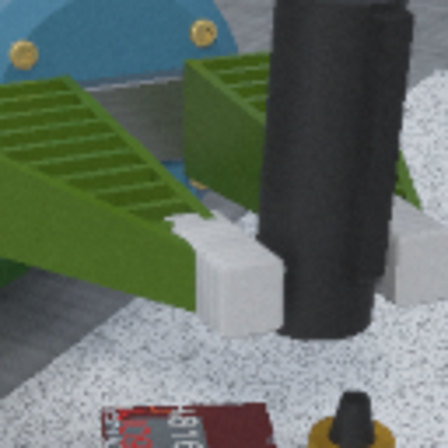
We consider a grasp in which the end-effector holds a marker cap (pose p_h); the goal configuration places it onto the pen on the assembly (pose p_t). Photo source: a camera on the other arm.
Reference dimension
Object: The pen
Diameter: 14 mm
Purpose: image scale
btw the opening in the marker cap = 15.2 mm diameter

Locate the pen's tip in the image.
(355, 397)

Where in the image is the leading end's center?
(311, 315)

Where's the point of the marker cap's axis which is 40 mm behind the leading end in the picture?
(337, 45)

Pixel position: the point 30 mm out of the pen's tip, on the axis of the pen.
(373, 207)

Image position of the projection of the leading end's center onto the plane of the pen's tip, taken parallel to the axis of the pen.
(306, 374)

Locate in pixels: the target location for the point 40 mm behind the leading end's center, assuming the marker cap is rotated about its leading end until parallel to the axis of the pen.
(331, 48)

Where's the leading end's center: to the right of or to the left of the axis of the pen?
Left

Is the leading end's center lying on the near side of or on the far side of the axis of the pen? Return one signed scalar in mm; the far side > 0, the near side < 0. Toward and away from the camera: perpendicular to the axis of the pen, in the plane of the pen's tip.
5.4

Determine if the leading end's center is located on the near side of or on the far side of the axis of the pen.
Far side

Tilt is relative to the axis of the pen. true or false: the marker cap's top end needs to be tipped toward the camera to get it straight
true
